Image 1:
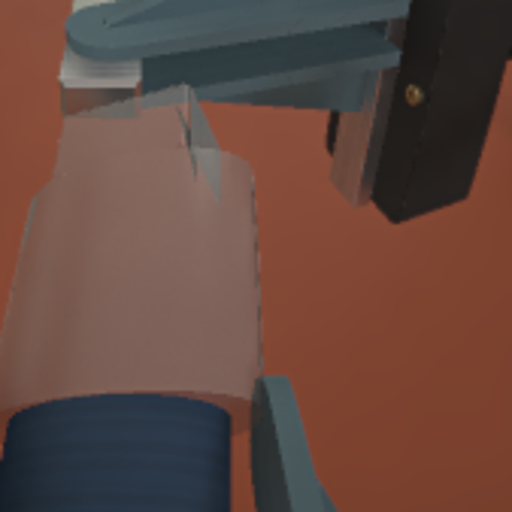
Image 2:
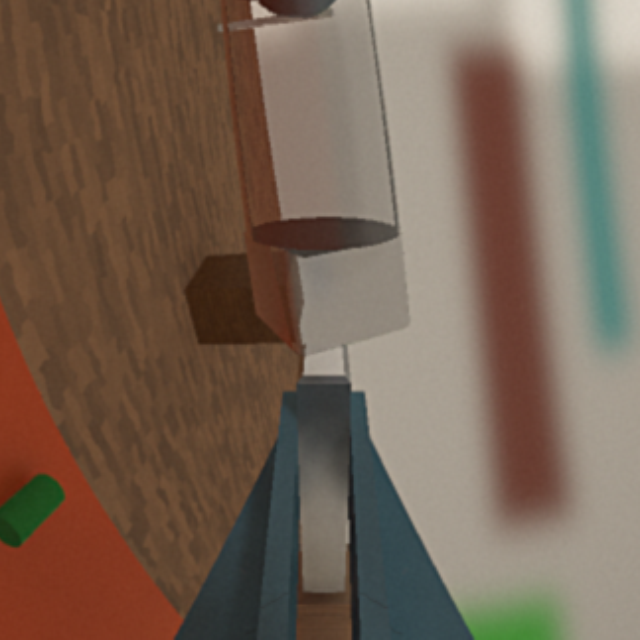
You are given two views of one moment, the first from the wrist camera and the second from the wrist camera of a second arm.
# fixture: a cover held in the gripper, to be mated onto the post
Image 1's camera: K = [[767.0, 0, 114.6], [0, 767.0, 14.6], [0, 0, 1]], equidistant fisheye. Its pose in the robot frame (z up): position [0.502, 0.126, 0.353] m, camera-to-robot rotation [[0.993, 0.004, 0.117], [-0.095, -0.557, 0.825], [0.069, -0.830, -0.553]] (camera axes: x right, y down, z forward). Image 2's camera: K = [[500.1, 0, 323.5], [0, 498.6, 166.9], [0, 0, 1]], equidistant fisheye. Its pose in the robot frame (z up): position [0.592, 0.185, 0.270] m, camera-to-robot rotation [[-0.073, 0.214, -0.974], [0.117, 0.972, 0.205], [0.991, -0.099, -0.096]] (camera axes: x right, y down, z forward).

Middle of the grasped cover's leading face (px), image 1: (143, 134)
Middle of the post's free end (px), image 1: (100, 102)
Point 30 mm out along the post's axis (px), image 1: (90, 207)
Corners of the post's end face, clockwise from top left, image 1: (64, 87), (134, 87), (134, 117), (66, 117)
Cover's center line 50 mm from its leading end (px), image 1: (119, 385)
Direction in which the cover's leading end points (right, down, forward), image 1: [0.09, -0.56, 0.82]
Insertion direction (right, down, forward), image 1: [0.04, -0.46, 0.89]
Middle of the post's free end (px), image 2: (323, 358)
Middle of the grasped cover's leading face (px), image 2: (326, 320)
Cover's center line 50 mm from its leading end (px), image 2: (288, 7)
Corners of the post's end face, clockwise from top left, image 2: (306, 343), (341, 343), (344, 374), (303, 374)
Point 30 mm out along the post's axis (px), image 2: (323, 195)
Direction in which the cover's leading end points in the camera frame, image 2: [0.12, 0.99, 0.02]
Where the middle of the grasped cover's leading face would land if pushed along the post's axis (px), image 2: (326, 379)
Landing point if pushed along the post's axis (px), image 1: (143, 101)
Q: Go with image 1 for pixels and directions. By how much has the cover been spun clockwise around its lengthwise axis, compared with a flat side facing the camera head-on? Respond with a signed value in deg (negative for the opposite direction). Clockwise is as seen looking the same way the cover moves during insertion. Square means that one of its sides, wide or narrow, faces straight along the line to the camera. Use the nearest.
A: -26
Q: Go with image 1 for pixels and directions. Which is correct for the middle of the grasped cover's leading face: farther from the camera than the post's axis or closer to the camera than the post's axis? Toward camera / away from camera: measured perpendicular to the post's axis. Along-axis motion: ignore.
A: Closer
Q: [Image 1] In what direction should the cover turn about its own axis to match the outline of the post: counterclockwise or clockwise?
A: Clockwise
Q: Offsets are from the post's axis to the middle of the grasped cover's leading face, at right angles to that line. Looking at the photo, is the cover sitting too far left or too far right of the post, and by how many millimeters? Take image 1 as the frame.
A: Too far right, 8 mm
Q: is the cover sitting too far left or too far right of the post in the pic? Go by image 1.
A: too far right
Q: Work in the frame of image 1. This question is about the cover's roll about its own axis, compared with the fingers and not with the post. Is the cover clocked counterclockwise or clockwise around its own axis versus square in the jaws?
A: Counterclockwise
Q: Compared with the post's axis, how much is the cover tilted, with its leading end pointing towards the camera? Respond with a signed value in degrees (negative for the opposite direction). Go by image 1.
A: 7
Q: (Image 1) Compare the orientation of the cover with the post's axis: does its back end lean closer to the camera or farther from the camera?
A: Farther
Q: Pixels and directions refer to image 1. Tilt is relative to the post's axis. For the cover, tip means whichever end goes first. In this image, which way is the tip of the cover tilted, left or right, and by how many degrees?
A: Right, 3 degrees
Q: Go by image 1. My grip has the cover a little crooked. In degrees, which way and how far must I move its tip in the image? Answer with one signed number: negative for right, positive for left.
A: 3°
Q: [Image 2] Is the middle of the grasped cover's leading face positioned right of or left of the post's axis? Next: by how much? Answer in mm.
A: 0 mm
